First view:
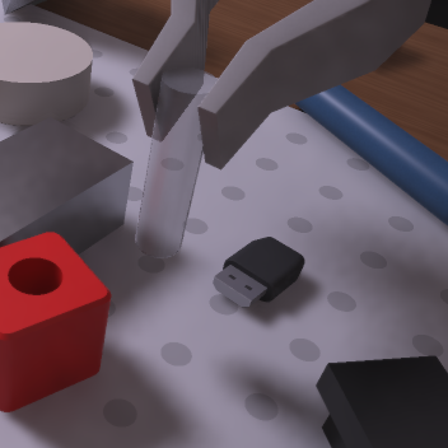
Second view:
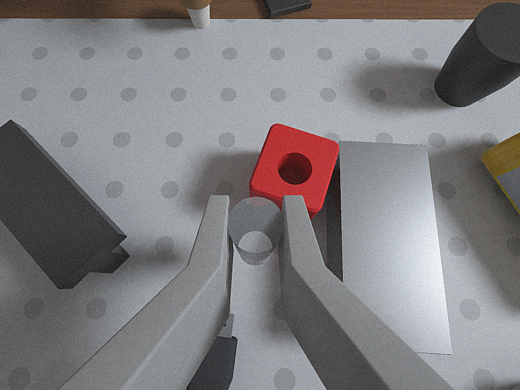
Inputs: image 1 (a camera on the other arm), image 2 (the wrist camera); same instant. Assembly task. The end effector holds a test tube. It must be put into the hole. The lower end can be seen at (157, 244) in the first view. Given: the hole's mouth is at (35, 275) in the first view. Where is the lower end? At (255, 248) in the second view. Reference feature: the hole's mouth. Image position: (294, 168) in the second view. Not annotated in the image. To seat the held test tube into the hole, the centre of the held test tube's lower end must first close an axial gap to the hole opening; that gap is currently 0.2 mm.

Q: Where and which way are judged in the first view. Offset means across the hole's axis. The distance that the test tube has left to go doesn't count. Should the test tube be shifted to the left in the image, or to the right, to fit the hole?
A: It should be shifted to the left.
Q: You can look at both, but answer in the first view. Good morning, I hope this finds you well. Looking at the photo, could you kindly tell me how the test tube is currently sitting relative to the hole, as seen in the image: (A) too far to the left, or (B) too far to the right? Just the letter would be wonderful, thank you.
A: B
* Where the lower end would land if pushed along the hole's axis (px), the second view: (255, 248)
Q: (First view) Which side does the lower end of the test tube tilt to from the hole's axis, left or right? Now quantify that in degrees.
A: 0 degrees
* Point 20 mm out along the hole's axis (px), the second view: (302, 146)
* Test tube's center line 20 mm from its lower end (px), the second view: (255, 240)
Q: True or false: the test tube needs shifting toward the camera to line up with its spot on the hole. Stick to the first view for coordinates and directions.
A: True
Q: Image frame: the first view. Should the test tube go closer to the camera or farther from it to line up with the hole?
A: Closer
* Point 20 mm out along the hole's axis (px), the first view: (37, 211)
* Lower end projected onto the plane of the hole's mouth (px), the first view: (157, 245)
